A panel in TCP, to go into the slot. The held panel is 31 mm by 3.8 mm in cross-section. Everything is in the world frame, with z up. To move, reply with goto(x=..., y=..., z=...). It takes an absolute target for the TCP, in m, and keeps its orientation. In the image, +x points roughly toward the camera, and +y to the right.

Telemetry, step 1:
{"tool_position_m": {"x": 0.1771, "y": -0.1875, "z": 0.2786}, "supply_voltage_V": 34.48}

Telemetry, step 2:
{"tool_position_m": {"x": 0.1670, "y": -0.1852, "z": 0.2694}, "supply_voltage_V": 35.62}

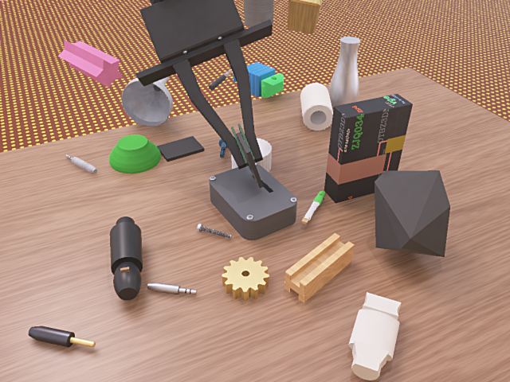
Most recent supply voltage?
35.62 V
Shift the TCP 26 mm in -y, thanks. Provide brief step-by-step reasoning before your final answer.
Now at {"x": 0.1670, "y": -0.1852, "z": 0.2694}
Move by {"x": 0.0000, "y": -0.0260, "z": 0.0000}
x: 0.1670 + 0.0000 = 0.1670
y: -0.1852 - 0.0260 = -0.2112
z: 0.2694 + 0.0000 = 0.2694
=> goto(x=0.1670, y=-0.2112, z=0.2694)
